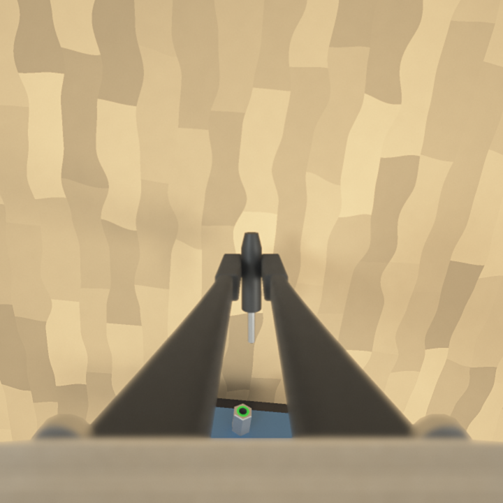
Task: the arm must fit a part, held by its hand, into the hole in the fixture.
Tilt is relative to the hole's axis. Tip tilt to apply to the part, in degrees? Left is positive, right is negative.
+8°
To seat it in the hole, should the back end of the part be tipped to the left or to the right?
right
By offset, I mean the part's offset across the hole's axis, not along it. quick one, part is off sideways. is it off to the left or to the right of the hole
to the left
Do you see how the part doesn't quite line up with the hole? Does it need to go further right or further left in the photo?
It needs to go further right.
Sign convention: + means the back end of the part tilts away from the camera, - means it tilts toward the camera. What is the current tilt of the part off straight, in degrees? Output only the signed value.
+2
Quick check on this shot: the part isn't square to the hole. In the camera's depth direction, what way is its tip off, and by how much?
Toward the camera, 2°
